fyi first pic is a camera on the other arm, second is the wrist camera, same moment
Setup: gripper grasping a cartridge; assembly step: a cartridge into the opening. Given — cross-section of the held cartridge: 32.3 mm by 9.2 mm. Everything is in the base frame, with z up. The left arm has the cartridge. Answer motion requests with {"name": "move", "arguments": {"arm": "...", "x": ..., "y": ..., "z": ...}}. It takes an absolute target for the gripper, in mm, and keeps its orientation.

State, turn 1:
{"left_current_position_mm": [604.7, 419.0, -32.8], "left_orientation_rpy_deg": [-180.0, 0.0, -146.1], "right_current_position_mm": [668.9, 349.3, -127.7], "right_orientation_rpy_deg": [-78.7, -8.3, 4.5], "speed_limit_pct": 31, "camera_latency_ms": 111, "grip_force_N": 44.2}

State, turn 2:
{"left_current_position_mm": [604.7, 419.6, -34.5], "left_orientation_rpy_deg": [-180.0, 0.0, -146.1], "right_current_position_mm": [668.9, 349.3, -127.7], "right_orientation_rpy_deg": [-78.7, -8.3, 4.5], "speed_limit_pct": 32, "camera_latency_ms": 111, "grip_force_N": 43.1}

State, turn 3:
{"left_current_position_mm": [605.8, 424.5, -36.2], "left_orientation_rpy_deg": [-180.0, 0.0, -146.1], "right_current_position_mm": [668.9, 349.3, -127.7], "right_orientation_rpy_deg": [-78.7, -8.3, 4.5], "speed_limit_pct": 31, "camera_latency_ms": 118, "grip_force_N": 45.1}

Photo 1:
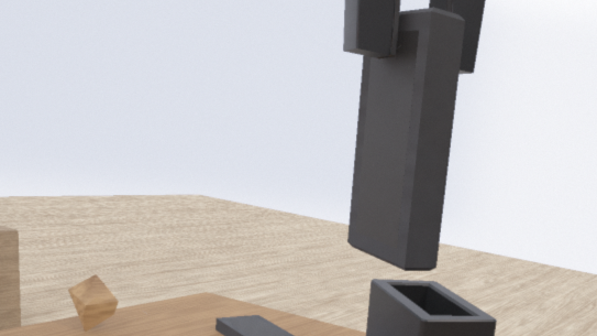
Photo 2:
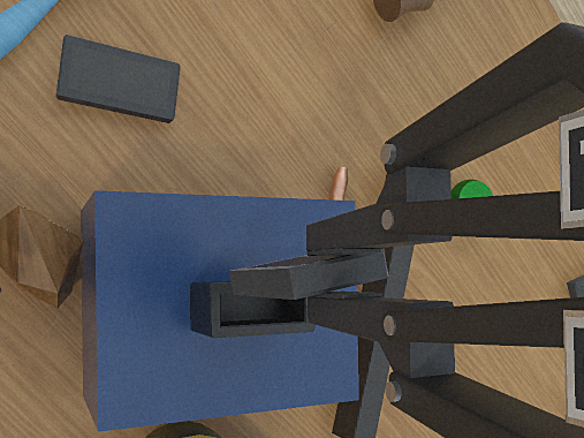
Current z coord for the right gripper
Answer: -127.7
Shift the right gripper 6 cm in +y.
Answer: {"name": "move", "arguments": {"arm": "right", "x": 668.9, "y": 409.3, "z": -127.7}}
